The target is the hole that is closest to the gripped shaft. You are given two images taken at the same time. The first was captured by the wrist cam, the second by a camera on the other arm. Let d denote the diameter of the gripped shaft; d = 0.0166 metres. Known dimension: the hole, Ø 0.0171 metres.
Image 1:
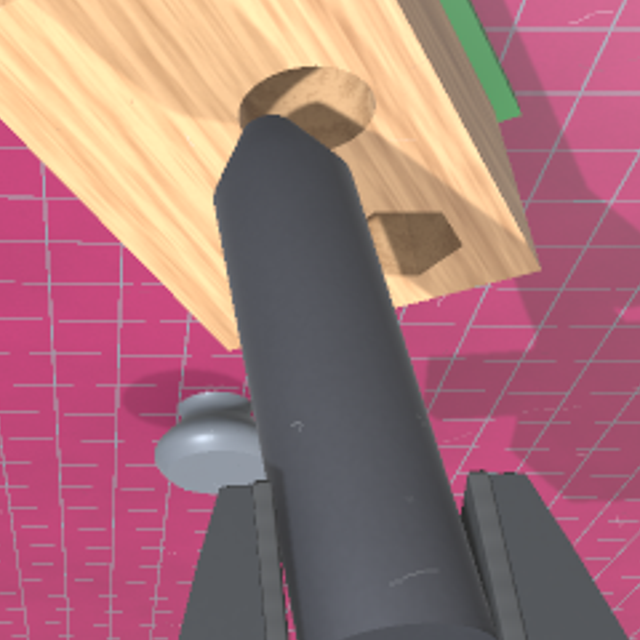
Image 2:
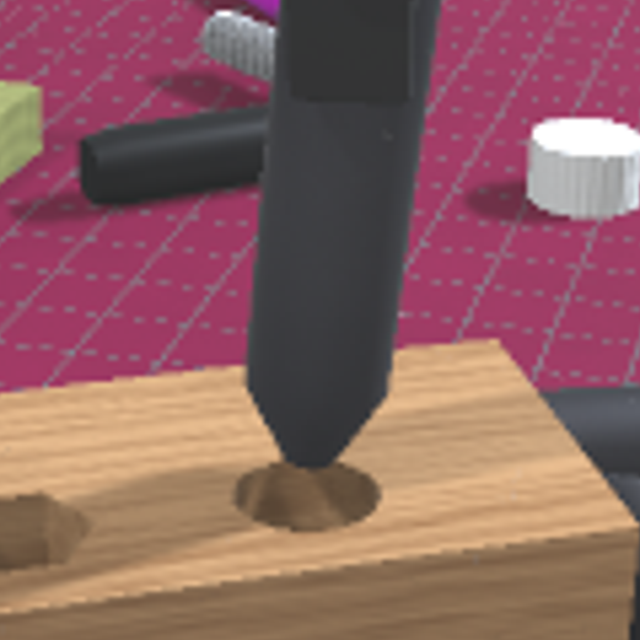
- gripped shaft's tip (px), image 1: (268, 133)
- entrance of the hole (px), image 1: (306, 112)
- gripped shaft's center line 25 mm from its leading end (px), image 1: (308, 293)
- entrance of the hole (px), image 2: (307, 494)
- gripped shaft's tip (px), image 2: (309, 453)
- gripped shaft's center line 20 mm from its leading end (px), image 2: (324, 304)
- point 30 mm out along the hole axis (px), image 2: (311, 254)
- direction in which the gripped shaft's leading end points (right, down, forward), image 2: [-0.16, 0.75, 0.64]
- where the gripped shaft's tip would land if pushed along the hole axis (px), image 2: (308, 473)
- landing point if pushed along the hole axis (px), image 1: (266, 117)
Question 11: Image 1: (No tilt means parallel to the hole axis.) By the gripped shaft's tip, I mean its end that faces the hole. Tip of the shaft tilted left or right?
Left
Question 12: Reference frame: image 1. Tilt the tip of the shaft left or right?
Right
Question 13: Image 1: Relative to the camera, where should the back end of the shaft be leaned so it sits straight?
Away from the camera
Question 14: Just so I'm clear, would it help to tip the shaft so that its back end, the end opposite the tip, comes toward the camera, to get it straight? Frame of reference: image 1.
No
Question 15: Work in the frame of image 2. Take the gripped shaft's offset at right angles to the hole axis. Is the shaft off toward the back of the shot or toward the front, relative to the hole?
Toward the back
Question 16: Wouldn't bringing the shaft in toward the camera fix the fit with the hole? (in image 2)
Yes
